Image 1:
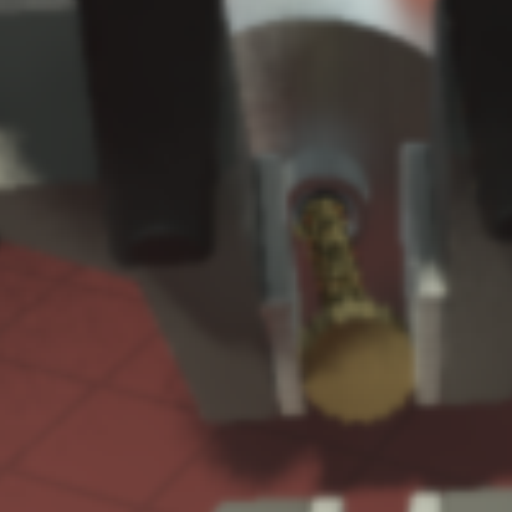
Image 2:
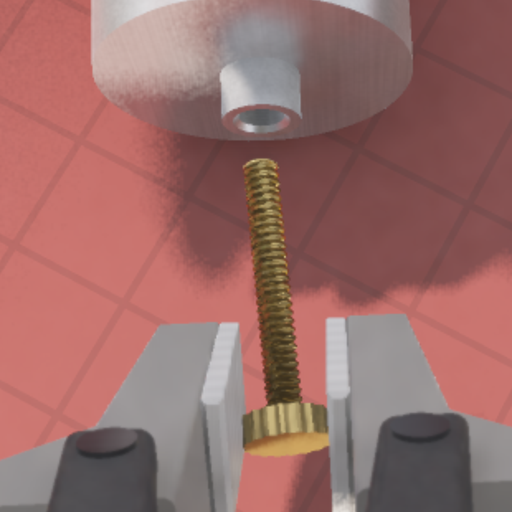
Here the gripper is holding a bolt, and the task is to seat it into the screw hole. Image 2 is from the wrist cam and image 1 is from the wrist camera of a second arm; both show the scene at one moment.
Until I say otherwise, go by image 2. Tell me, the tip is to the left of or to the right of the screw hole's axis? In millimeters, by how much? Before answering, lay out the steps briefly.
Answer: Tip at (260, 166), screw hole at (261, 121)
Gap along the axis ≈ 7.1 mm
Pushed straight in, it lands at (258, 107)
Its miss has a component of 2.7 px left
Scale that way ≈ 8.74 px/mm
Offset = 2.7 / 8.74 = 0.3 mm
Answer: left, 0.3 mm
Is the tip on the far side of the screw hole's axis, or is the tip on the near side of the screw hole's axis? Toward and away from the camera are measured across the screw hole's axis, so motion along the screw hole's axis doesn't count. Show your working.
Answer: Image 2: tip at (260, 166), screw hole at (261, 121)
Image 1: tip at (322, 217), screw hole at (324, 217)
Let g be the gap along the axis, d the offset away from image 2's camera, and s the offset to the right in image 2
s ≈ -0.3 mm
In image 2 it looks 4.9 mm out along the axis: 0.91 g + 0.41 d = 4.9
In image 1 it looks 0.0 mm out along the axis: 0.47 g + 0.88 d + 0.04 s = 0.0
Solving: g = 7.1 mm, d = -3.8 mm
Answer: near side
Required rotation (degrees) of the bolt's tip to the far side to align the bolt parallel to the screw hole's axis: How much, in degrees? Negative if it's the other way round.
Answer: -6
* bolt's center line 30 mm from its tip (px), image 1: (357, 357)
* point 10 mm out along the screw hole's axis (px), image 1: (327, 267)
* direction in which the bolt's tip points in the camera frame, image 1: [-0.18, -0.54, 0.82]
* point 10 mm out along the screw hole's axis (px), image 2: (264, 202)
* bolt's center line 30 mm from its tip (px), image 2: (286, 423)
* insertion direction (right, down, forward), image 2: [-0.05, -0.98, 0.21]
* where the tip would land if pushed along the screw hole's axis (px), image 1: (320, 182)
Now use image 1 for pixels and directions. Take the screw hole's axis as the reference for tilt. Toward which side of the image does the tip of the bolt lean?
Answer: Left
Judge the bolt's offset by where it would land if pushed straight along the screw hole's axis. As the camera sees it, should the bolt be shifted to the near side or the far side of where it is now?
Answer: the far side
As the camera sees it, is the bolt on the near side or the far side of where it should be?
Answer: the near side
